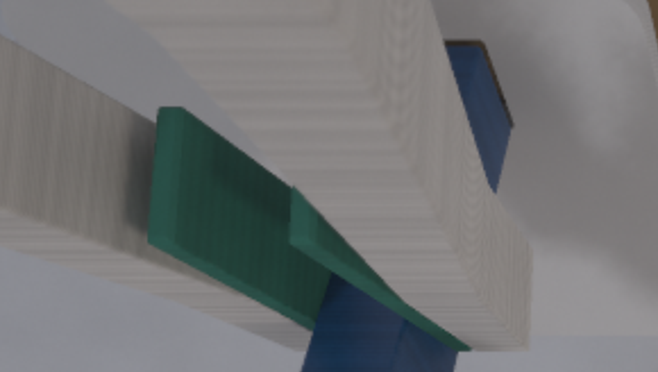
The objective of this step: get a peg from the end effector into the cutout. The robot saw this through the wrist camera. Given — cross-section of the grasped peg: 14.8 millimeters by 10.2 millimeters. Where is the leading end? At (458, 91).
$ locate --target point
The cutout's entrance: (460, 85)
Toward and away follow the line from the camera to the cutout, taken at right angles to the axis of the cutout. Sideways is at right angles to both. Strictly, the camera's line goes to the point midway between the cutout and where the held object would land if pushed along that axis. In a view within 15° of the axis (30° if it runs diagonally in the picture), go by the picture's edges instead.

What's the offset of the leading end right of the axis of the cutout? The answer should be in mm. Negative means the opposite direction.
-0.1
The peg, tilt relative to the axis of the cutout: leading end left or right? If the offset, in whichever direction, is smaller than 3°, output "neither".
neither
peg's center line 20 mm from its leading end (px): (428, 200)
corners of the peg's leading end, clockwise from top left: (401, 46), (480, 46), (512, 133), (438, 133)
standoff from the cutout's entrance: 1.1 mm
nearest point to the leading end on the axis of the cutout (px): (459, 91)
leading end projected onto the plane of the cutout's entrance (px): (460, 85)
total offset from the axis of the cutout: 0.1 mm
